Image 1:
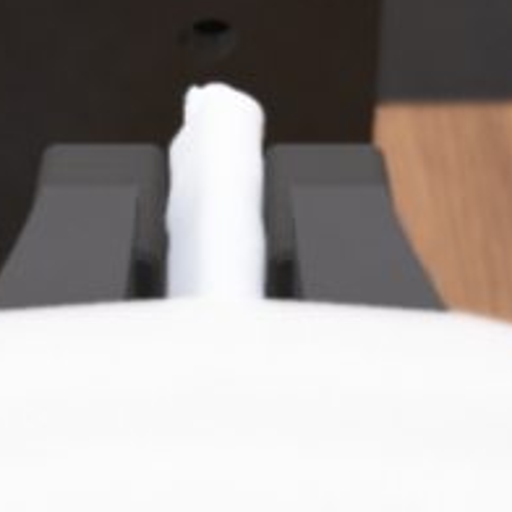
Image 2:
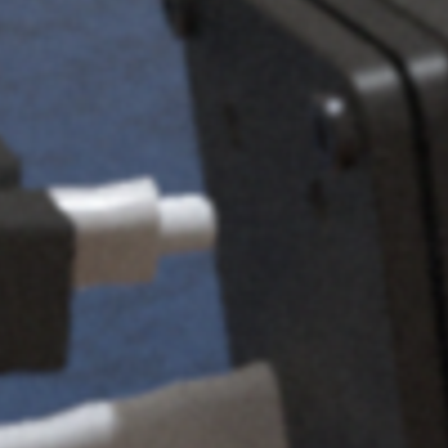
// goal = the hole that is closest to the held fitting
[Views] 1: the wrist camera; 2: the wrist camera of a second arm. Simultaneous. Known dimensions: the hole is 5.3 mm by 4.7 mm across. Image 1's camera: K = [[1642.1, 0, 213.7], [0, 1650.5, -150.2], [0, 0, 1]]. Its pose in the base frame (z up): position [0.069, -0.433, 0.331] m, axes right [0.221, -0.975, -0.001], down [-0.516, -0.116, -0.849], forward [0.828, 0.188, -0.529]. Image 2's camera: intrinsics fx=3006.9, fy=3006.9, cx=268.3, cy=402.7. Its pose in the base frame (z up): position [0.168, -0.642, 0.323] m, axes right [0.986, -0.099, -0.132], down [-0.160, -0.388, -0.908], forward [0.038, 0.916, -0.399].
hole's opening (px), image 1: (211, 39)
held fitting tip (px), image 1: (216, 104)
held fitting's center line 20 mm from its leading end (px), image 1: (214, 255)
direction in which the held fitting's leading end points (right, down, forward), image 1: [0.01, -0.42, 0.91]
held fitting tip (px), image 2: (207, 224)
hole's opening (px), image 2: (320, 205)
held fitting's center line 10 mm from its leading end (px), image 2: (89, 238)
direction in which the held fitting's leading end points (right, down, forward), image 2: [0.95, -0.13, 0.28]
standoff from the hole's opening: 10 mm
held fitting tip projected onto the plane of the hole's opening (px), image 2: (321, 197)
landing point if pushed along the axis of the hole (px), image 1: (217, 31)
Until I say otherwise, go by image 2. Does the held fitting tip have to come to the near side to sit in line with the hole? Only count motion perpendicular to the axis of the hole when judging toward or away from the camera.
no
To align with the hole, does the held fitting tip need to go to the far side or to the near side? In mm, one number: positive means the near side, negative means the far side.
-1
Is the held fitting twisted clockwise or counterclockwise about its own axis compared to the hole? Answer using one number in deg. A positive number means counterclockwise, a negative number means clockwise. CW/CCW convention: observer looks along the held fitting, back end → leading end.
-31
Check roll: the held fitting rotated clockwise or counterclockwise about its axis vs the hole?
clockwise
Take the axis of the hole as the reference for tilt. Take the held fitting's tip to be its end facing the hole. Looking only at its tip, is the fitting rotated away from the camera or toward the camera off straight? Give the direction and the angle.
Away from the camera, 2°
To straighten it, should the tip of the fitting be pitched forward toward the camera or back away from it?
The tip should be pitched forward toward the camera.
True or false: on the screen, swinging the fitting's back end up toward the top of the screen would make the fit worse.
True
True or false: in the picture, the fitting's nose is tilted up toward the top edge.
False
